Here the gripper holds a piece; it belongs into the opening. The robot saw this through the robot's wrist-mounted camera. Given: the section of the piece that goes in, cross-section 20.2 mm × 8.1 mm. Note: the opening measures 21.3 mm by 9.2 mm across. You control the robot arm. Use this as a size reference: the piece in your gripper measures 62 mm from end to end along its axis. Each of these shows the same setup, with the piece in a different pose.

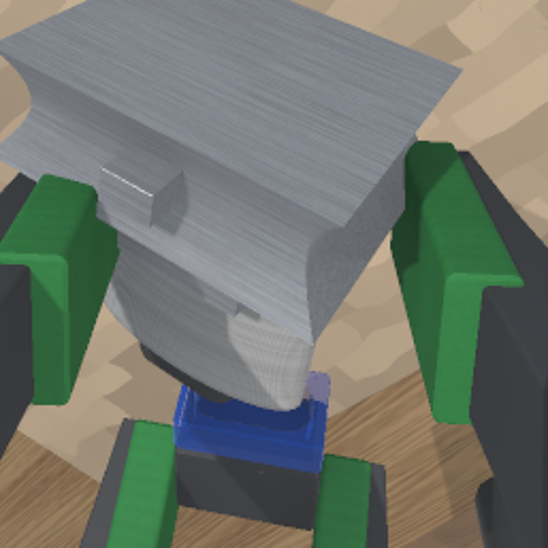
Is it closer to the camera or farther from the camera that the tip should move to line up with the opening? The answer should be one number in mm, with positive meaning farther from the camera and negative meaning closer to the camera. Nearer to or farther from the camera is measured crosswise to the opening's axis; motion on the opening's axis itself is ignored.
-1.7
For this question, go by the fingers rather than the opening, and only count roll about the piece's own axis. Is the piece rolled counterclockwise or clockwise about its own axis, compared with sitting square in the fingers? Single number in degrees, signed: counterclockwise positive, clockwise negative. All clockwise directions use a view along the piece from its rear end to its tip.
-29.0
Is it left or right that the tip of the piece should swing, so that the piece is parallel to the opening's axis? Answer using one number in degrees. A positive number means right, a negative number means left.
7.3

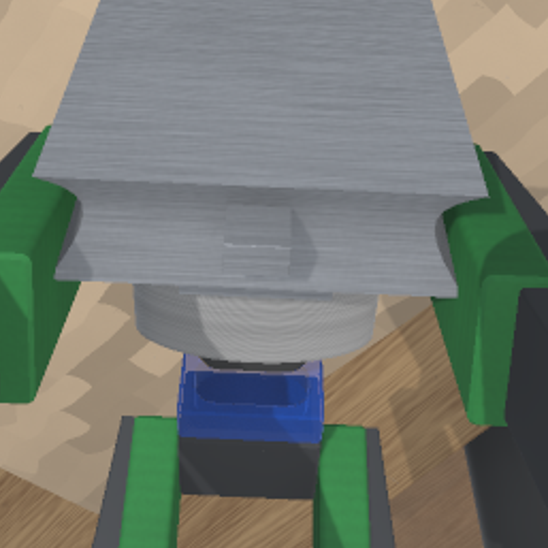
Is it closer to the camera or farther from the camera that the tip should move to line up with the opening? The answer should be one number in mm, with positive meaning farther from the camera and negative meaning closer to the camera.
0.0
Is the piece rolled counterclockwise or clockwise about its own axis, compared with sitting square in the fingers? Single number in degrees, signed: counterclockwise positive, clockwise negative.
0.0
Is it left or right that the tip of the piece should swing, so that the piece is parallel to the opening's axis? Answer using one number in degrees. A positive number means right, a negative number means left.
0.0

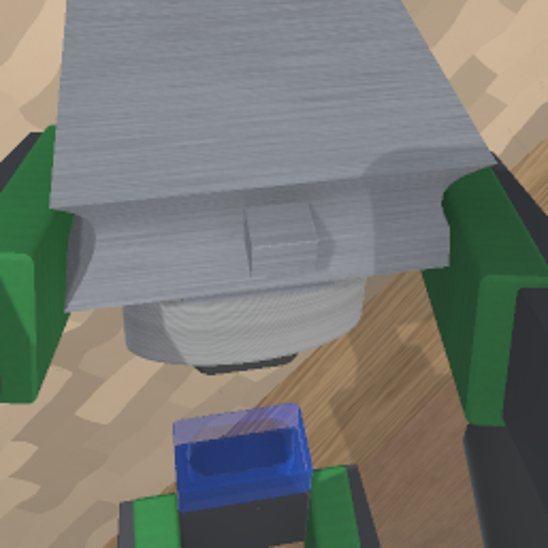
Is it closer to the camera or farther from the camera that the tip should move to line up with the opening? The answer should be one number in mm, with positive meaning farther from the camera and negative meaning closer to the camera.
0.1
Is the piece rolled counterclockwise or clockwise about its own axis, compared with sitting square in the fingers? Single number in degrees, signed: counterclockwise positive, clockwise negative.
11.1
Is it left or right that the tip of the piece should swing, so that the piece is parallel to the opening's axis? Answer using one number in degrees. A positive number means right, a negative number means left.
0.6

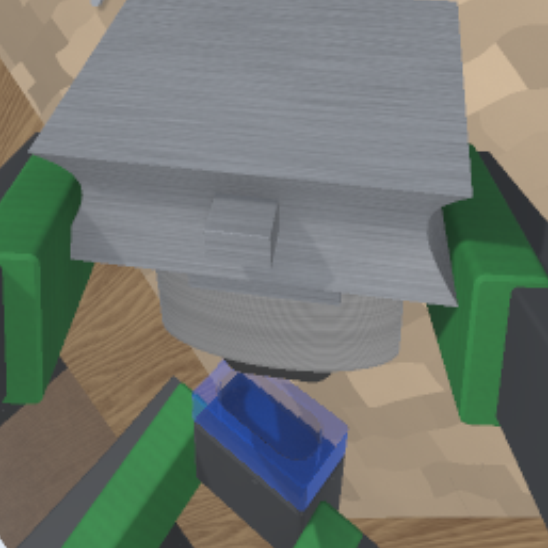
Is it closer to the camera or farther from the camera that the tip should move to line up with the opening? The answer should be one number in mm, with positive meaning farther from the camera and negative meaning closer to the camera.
-2.2
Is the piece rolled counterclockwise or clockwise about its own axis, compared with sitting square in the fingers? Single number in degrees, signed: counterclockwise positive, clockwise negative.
-8.5
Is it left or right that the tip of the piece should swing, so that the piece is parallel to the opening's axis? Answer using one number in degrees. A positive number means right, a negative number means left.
-2.5

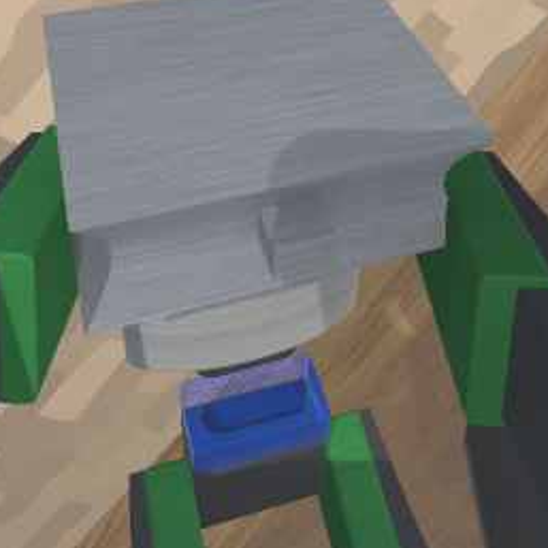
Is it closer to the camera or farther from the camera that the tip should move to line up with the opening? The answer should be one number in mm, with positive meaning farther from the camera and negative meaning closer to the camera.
0.5
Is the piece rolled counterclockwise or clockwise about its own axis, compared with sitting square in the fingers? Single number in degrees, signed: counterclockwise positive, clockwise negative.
18.6
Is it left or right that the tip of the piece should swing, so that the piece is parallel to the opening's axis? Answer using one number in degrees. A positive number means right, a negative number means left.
-0.5

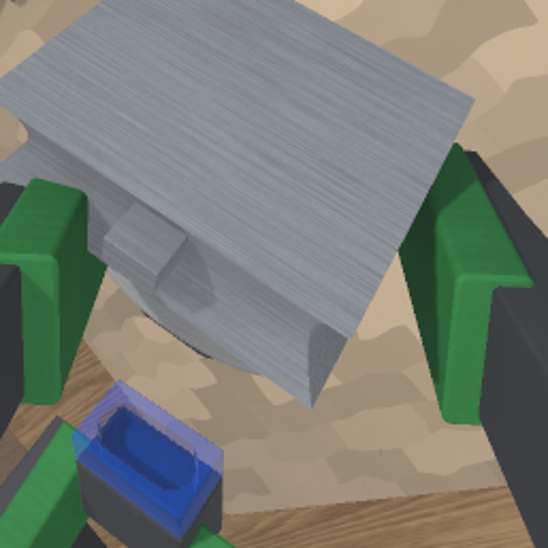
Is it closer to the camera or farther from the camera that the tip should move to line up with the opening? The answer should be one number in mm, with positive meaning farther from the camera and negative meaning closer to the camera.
-8.3
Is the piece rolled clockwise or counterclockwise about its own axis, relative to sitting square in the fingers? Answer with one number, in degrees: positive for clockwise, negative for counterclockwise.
28.7
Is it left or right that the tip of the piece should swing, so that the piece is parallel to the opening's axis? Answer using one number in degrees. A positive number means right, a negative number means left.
8.1

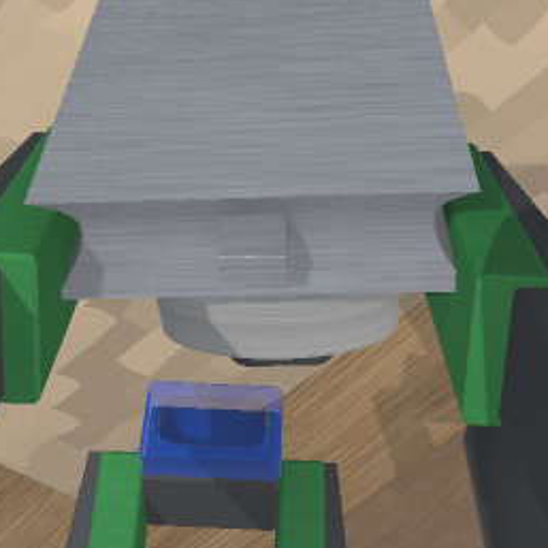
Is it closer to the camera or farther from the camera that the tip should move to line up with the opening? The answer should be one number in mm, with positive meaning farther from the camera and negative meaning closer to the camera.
-2.6
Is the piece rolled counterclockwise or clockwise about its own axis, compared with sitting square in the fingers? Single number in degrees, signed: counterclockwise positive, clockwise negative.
0.0
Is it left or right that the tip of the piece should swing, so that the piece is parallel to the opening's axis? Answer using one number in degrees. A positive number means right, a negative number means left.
-5.9

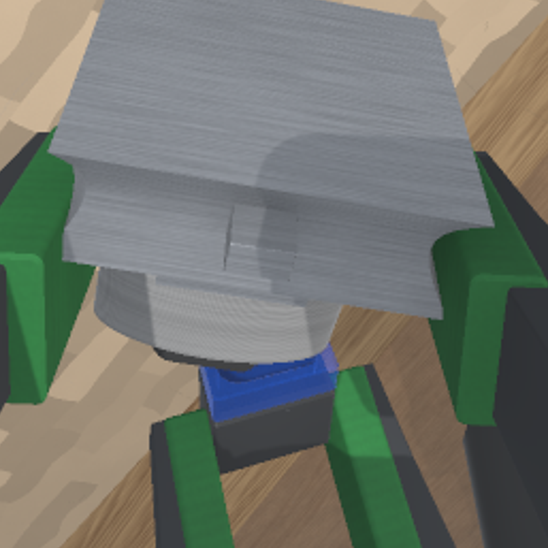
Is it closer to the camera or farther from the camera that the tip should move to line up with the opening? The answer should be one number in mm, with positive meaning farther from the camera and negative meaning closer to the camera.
12.1
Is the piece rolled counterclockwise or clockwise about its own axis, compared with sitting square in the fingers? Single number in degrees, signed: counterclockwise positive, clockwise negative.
0.0
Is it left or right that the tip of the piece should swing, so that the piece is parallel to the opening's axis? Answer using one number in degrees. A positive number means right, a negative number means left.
9.5
